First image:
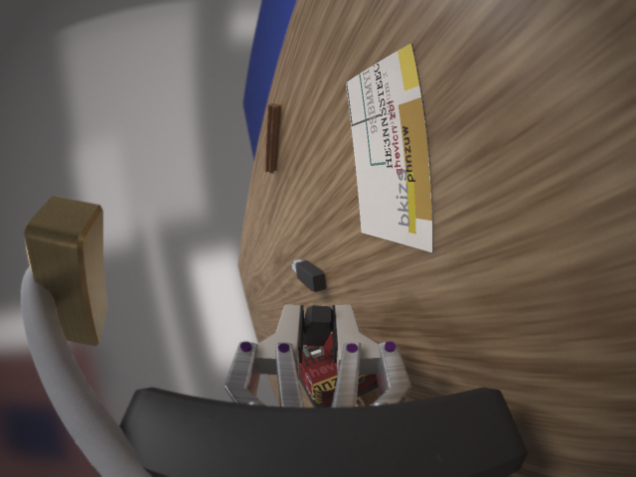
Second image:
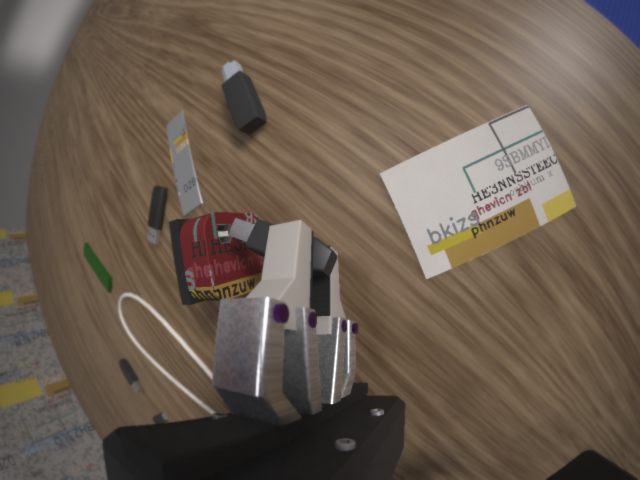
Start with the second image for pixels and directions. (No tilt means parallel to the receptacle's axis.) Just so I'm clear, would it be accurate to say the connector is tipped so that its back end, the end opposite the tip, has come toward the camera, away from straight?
Yes
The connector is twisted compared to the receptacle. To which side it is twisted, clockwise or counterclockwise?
Clockwise
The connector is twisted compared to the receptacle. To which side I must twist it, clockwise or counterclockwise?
Counterclockwise
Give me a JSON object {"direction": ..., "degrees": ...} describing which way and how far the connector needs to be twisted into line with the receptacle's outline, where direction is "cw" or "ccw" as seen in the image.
{"direction": "ccw", "degrees": 24}
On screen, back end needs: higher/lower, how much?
Higher, 24°
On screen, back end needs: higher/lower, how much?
Higher, 24°
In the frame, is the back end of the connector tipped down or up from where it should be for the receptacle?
down
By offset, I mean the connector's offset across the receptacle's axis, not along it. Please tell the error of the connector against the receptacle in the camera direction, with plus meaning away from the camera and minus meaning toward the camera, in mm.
-3.2 mm
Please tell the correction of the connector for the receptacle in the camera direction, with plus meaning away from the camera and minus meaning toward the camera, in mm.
+3.2 mm
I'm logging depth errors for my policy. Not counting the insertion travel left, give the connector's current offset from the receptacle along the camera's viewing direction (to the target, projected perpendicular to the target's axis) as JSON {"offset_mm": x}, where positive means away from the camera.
{"offset_mm": -3.2}
